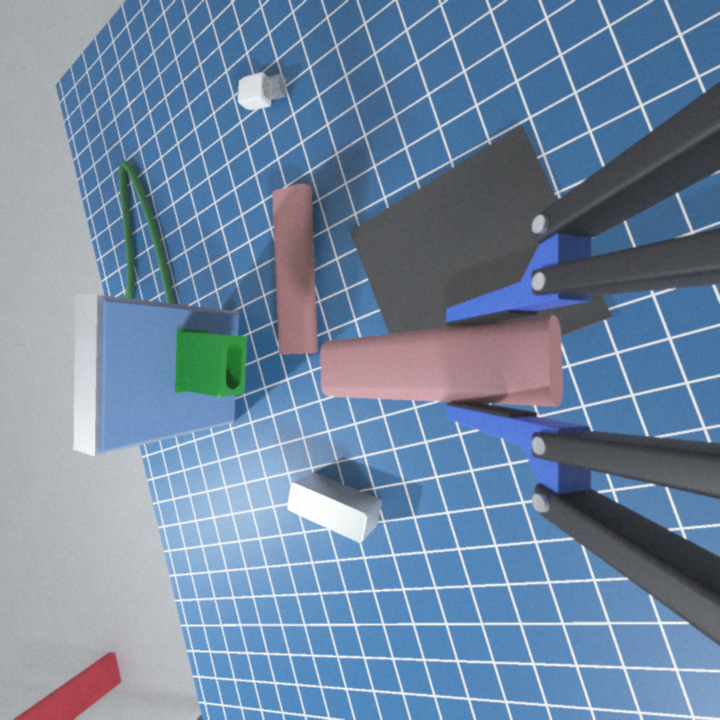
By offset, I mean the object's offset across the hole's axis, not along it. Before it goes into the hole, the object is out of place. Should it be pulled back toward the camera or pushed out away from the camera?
Pushed out
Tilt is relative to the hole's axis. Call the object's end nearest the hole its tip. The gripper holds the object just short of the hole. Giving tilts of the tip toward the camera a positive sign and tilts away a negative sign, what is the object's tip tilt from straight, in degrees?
-19°
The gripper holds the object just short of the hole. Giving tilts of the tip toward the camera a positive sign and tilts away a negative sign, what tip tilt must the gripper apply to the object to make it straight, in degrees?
+19°
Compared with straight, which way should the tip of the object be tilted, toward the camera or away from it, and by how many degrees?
Toward the camera, 19°
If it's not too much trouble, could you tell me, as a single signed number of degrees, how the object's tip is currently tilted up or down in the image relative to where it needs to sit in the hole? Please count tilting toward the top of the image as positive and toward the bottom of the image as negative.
-5°
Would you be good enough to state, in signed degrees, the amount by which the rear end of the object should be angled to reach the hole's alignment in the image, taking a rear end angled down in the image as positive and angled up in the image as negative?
+5°
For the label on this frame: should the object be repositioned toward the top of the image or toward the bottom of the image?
Bottom
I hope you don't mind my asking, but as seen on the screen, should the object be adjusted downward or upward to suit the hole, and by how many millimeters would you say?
Downward, 5.1 mm
